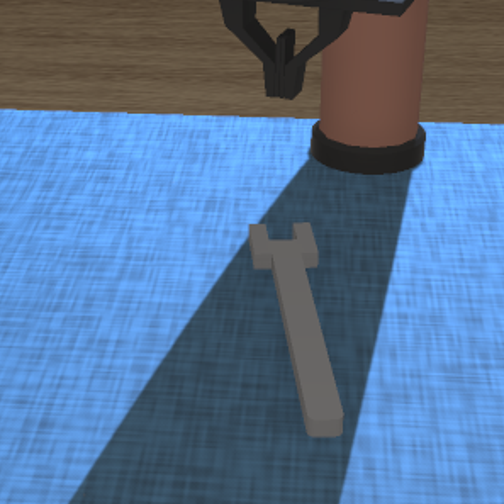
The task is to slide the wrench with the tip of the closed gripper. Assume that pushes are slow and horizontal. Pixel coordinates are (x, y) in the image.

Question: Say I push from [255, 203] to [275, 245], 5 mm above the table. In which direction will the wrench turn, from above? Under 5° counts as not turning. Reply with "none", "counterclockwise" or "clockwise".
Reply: none
